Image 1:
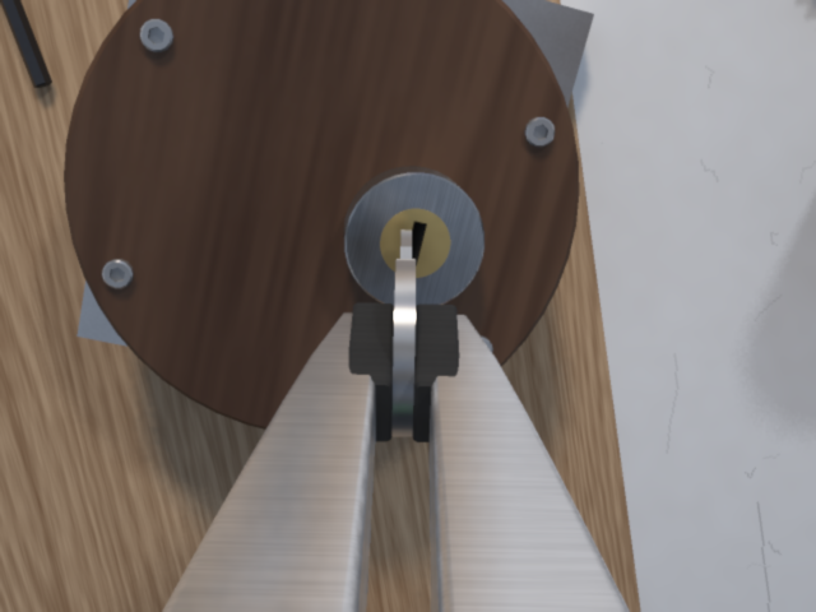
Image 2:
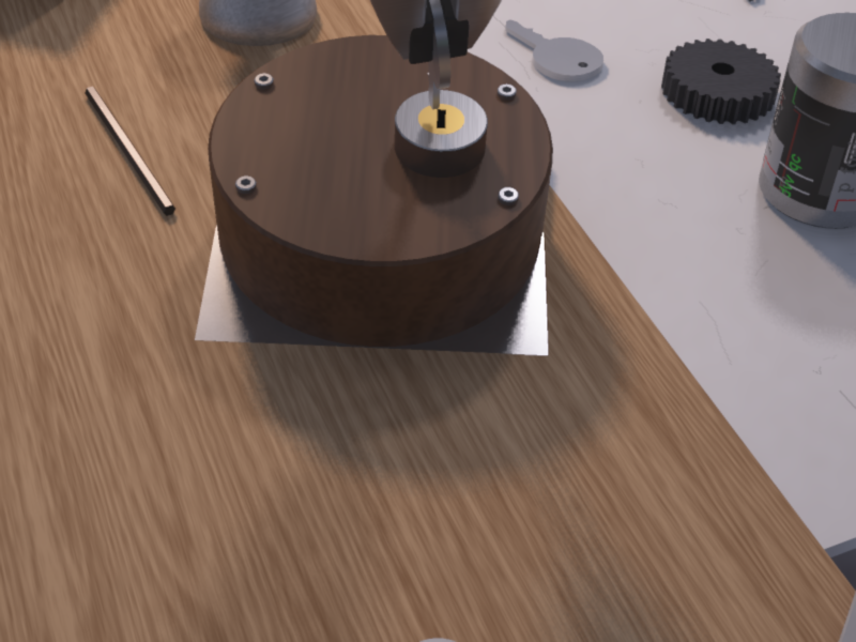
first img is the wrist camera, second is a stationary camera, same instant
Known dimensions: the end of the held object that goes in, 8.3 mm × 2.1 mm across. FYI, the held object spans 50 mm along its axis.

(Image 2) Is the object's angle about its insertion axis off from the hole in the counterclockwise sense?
Yes.
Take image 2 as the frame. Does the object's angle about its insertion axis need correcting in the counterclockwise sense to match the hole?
No.
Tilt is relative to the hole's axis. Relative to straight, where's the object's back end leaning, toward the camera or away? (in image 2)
It's leaning toward the camera.
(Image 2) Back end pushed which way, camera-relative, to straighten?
Away from the camera.
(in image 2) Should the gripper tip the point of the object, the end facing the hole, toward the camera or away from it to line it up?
Toward the camera
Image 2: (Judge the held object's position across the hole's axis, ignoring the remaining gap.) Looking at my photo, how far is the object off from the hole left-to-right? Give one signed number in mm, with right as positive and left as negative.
-2.8 mm
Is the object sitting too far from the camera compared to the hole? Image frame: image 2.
Yes
